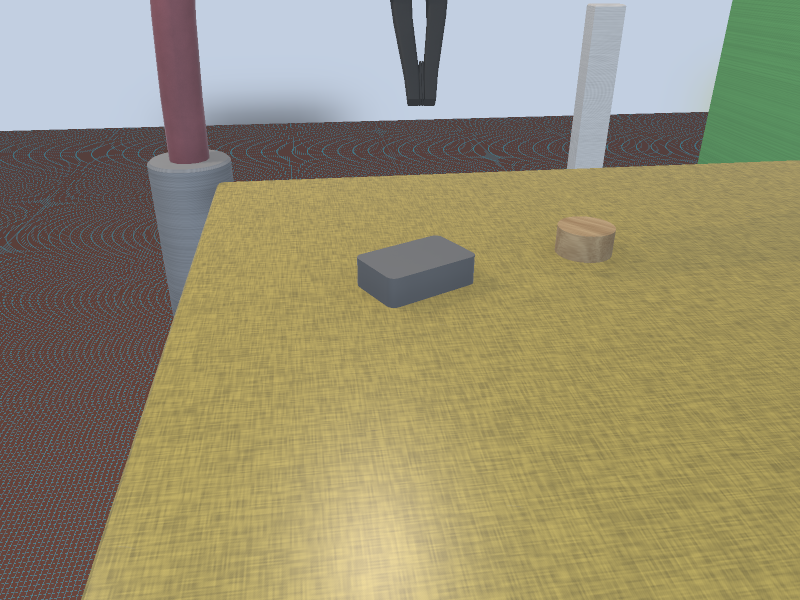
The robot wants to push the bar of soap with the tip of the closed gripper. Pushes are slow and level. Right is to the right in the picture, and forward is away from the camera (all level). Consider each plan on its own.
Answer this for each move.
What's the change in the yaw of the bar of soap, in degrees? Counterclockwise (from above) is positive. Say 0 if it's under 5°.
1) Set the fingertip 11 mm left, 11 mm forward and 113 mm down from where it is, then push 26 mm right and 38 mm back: -29
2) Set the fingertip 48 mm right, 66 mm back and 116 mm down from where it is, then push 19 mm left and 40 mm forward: 39
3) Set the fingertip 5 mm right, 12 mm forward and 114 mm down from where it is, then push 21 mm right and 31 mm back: -21
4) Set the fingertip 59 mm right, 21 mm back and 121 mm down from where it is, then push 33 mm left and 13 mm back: 0
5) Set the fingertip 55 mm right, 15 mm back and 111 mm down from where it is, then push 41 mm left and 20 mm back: 0
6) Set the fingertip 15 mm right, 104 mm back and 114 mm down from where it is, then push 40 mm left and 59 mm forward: -52
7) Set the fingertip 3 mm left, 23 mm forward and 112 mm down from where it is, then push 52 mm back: -20
